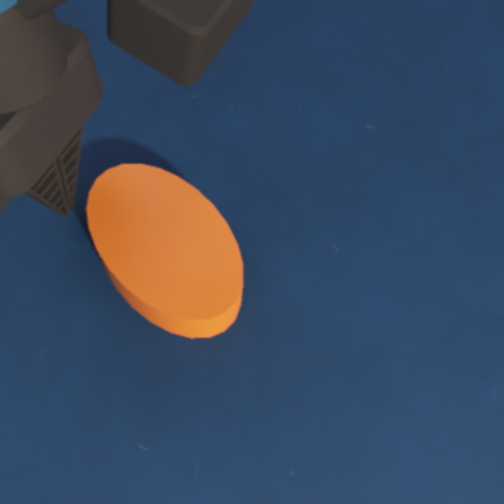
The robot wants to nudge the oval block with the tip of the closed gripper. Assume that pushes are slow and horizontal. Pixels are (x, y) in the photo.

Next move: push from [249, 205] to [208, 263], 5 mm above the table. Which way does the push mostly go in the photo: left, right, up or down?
down

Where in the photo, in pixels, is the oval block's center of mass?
[164, 247]

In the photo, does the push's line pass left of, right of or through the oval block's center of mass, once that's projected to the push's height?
Right of it

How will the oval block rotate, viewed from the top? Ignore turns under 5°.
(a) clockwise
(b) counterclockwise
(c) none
a
